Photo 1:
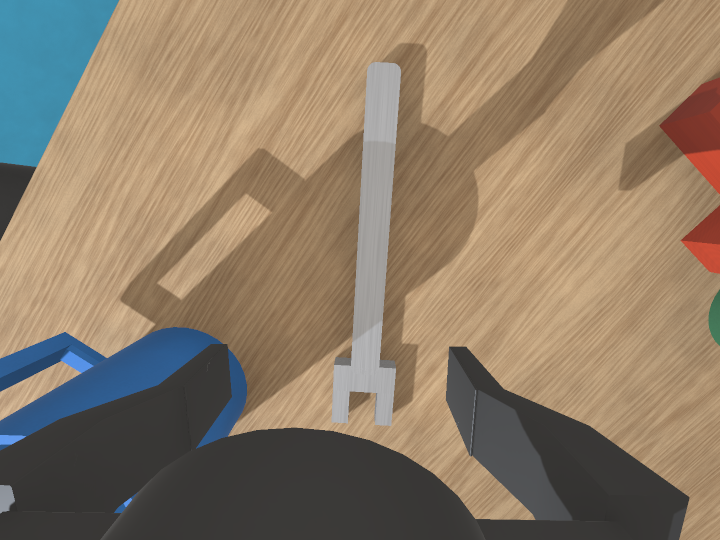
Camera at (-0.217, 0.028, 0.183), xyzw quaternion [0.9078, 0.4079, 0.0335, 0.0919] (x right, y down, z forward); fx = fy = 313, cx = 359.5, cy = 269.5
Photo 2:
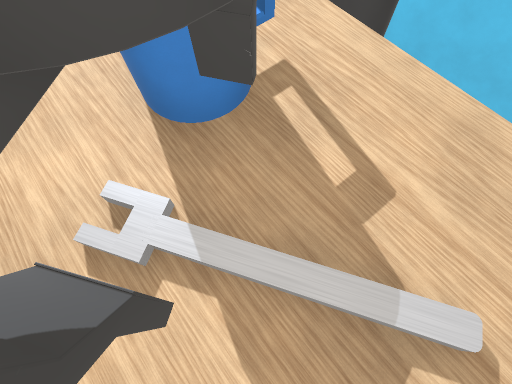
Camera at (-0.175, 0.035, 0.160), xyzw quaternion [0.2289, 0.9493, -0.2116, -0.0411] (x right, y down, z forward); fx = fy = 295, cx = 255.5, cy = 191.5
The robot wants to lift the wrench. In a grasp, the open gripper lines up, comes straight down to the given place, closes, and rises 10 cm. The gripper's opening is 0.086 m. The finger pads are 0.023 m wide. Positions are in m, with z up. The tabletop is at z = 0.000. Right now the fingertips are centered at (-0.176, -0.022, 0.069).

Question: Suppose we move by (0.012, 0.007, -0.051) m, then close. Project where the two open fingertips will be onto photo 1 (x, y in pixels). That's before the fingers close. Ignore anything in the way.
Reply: (292, 330) and (446, 332)

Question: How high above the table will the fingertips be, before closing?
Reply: 0.018 m

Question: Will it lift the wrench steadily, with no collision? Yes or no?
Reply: No

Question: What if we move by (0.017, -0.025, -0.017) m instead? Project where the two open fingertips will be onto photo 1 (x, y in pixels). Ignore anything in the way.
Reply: (234, 408) and (418, 410)

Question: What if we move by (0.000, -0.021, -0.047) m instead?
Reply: (239, 350) and (395, 352)
